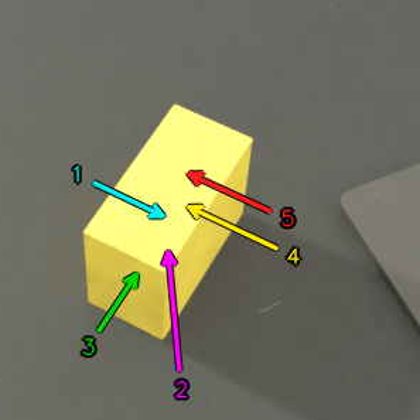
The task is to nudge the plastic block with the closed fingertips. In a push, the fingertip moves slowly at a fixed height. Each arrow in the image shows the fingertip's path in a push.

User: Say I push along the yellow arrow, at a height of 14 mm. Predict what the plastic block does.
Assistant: It slides, and turns counterclockwise by about 25° (seen from above).

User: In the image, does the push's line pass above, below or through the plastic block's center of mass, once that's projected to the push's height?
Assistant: Above it

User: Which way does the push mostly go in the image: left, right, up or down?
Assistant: left

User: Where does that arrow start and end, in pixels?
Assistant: From (276, 248) to (189, 207)
